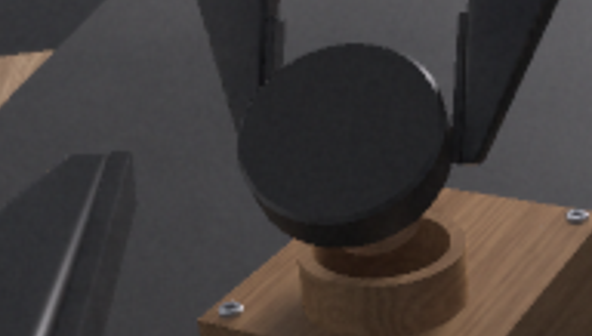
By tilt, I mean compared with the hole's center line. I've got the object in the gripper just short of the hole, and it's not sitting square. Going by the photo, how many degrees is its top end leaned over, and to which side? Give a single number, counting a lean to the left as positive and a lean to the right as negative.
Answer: 10°

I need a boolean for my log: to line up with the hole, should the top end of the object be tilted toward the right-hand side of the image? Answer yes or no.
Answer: yes

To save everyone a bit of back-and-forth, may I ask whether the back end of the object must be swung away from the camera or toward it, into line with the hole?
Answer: Away
